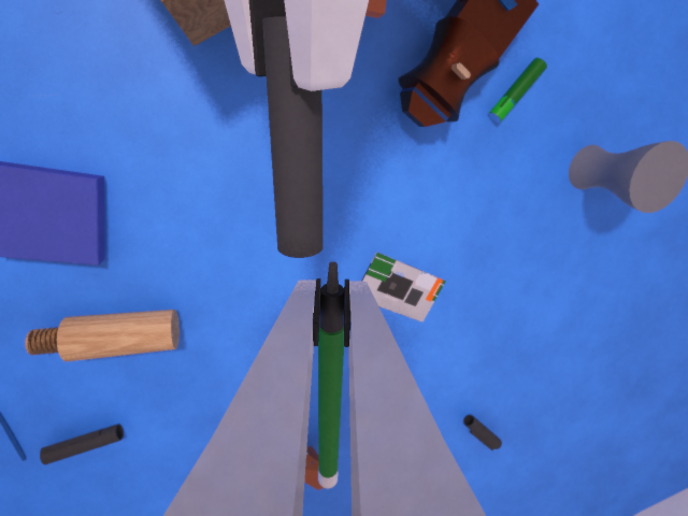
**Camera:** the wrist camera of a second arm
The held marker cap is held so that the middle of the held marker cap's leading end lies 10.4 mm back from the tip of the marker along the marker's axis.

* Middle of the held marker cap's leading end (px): [300, 248]
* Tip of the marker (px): [333, 263]
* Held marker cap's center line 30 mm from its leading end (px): [296, 126]
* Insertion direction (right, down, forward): [-0.03, 0.82, 0.57]
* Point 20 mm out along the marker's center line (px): [334, 201]
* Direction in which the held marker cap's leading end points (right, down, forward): [-0.02, 0.89, 0.45]
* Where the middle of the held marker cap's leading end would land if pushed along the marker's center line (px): [301, 280]
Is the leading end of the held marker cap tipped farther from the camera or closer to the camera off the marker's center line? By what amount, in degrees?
Closer, 8 degrees
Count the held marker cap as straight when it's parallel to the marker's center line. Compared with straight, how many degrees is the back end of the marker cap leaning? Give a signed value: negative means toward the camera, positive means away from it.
+8°
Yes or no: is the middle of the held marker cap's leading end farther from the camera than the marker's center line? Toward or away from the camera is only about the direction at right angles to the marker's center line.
No
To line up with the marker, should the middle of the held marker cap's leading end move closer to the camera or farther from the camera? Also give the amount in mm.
Farther, 7.9 mm
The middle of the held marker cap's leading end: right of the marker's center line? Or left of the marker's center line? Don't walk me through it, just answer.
Left
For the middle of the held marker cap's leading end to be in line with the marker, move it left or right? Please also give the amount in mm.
Right, 9.0 mm
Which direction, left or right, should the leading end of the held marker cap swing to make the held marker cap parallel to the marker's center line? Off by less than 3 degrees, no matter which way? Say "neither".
neither
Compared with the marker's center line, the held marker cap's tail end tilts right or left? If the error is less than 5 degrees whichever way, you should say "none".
none
